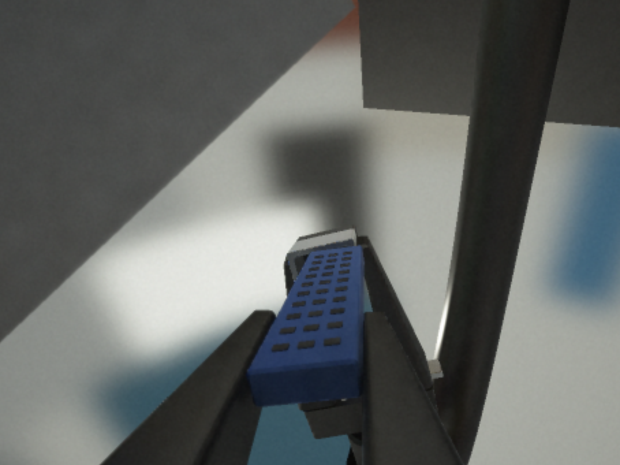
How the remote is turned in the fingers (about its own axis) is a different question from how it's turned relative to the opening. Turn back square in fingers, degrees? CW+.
+8.1°
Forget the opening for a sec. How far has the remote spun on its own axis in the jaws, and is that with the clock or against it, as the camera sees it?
8.1 degrees against the clock
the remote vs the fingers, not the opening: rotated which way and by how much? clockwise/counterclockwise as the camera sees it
counterclockwise, 8.1°
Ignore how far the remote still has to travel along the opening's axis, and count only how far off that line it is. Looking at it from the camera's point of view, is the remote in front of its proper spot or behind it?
front
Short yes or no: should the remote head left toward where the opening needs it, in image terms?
Yes
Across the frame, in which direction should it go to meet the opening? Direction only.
left
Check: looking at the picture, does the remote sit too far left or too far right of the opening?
Too far right
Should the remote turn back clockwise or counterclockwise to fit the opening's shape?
counterclockwise
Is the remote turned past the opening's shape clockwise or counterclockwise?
clockwise
